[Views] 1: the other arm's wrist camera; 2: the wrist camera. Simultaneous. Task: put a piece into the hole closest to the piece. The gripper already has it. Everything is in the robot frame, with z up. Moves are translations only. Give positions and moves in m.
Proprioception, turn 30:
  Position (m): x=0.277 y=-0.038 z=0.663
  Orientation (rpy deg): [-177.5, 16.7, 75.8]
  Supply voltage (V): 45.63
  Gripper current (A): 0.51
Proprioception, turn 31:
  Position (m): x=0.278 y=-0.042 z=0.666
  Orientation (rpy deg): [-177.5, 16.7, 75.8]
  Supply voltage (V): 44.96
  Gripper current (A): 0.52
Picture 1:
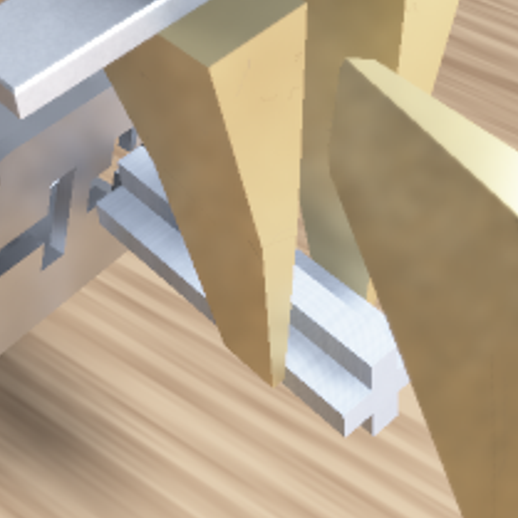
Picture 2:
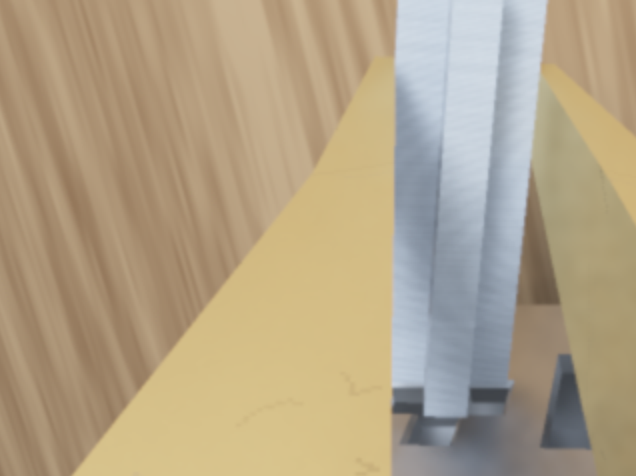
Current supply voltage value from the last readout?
44.96 V
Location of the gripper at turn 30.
x=0.277 y=-0.038 z=0.663
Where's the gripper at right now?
x=0.278 y=-0.042 z=0.666
